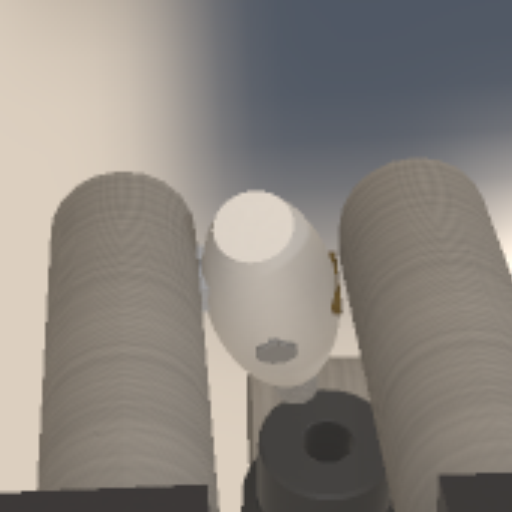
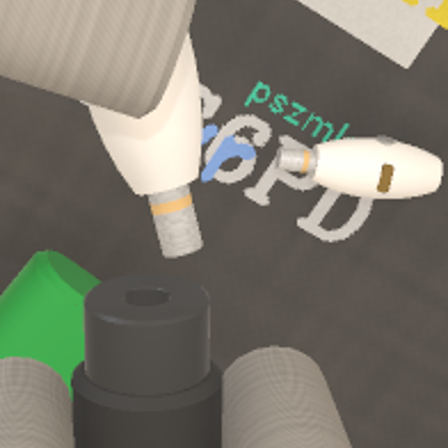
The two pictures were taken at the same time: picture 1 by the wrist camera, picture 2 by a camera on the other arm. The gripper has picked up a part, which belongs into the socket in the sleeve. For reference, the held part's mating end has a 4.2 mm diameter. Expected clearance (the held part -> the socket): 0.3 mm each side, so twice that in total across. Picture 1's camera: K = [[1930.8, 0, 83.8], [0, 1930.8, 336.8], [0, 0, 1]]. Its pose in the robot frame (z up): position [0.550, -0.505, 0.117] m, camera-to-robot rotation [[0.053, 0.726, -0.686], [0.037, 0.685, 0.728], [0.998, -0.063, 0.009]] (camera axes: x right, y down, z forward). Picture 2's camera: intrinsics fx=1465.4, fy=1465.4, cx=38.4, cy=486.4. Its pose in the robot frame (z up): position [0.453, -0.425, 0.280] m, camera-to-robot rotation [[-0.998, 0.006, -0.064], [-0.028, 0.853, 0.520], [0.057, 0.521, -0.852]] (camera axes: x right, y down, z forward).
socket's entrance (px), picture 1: [327, 441]
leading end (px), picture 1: [296, 384]
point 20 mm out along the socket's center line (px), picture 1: [336, 305]
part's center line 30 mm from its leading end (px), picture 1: [256, 238]
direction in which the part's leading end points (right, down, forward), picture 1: [0.21, 0.42, 0.88]
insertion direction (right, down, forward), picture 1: [0.06, 0.63, 0.77]
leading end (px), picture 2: [183, 250]
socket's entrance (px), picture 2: [146, 296]
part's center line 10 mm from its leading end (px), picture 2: [159, 156]
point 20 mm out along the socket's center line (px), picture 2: [146, 104]
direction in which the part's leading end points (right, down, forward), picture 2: [0.27, 0.90, 0.35]
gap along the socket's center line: 3.8 mm
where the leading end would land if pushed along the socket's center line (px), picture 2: [182, 284]
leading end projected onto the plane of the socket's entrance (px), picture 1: [295, 408]

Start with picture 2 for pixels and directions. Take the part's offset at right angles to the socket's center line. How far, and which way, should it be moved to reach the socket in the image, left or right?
3.8 mm left

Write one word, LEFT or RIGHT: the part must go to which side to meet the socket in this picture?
LEFT

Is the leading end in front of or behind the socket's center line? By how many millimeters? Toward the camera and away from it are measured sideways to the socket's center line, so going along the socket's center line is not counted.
behind, 3.1 mm

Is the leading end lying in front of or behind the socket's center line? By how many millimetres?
behind, 3.1 mm

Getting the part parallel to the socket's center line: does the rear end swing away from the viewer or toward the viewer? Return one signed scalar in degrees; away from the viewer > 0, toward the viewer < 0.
-8

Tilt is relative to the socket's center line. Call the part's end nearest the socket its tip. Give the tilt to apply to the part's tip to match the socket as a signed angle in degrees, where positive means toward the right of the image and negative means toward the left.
-14°

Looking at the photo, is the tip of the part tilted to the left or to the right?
To the right.

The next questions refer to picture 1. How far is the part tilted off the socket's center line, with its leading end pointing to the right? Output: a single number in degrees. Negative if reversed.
7

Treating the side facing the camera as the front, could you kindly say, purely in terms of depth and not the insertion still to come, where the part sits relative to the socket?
Behind it
